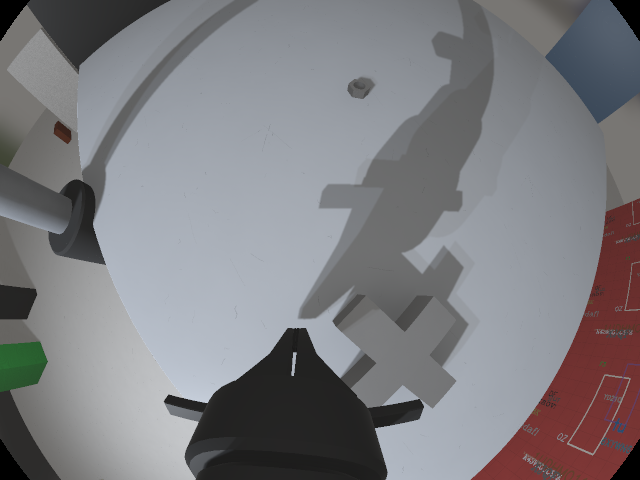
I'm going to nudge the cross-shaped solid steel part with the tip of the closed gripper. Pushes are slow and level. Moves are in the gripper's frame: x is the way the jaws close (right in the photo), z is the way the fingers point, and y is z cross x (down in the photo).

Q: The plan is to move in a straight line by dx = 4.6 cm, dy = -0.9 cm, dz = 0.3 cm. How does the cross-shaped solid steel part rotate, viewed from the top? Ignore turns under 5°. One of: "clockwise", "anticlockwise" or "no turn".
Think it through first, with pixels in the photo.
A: The push goes from (297, 330) to (362, 314).
In the photo, it goes mostly right.
The center of mass is at (397, 354).
The push's line passes above the center of mass.
Pushing right, above the center of mass, turns it clockwise.
Answer: clockwise

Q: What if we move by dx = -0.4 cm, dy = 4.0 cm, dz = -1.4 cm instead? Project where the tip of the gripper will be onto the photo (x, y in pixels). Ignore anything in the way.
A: (292, 385)
